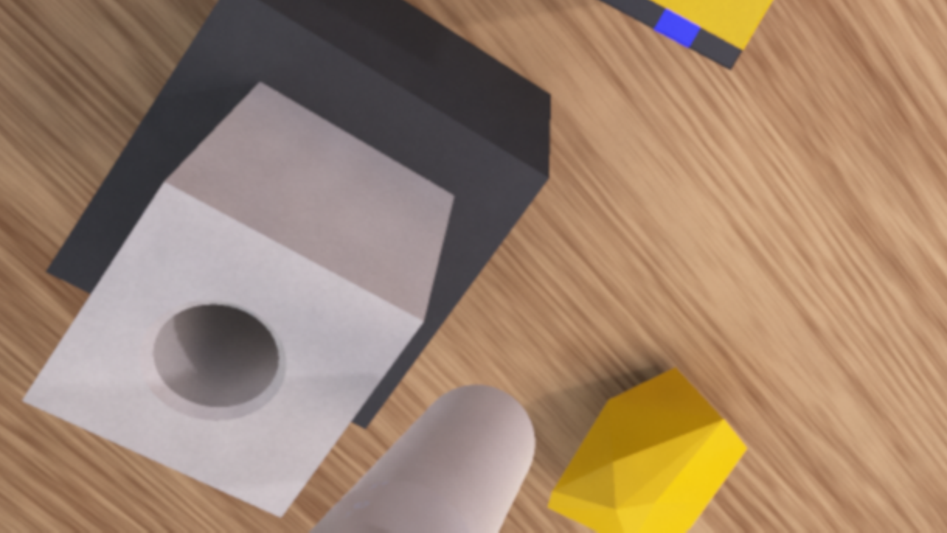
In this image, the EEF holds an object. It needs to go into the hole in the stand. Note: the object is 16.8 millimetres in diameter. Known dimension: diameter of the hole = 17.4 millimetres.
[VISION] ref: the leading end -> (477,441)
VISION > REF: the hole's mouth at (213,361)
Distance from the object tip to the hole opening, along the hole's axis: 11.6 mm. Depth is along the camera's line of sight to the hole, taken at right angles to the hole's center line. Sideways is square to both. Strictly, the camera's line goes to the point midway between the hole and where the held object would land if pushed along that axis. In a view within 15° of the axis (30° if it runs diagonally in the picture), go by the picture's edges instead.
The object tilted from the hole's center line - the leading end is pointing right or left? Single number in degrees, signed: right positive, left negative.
13
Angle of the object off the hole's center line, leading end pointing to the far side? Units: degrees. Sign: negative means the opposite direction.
16
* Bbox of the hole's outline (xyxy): [149, 308, 276, 412]
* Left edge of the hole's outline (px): (151,346)
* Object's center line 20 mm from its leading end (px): (443,490)
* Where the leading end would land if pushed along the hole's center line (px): (482,395)
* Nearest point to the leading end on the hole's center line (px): (186,407)
